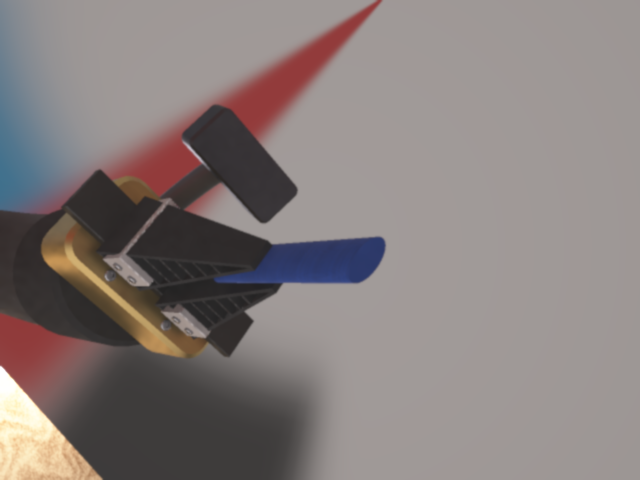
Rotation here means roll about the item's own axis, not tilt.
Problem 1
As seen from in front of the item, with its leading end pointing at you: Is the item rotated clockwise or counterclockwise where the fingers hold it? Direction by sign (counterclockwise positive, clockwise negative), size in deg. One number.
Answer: -9.3
